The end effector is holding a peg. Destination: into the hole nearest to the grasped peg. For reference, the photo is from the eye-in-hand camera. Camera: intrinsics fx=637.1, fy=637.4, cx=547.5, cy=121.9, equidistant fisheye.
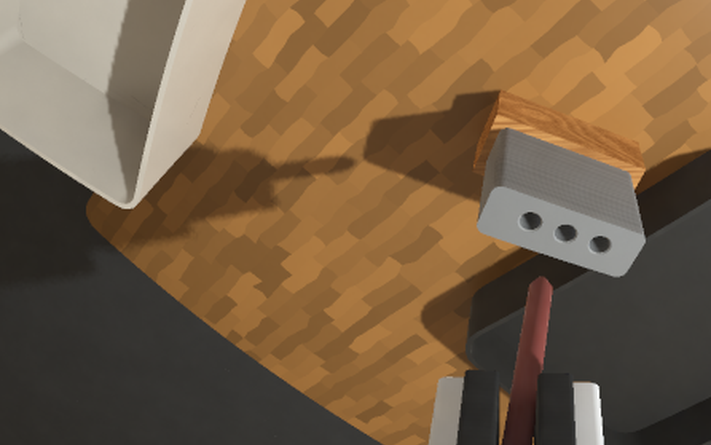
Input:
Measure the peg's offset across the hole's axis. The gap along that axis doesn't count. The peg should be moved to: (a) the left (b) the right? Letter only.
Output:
a
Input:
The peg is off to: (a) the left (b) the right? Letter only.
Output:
b
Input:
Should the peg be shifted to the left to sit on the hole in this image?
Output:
Yes
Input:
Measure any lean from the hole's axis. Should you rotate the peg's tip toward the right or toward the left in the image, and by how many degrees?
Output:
Toward the left, 5.4°
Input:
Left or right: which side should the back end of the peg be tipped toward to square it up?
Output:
Right
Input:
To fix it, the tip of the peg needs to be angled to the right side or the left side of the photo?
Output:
It needs to be angled to the left side.
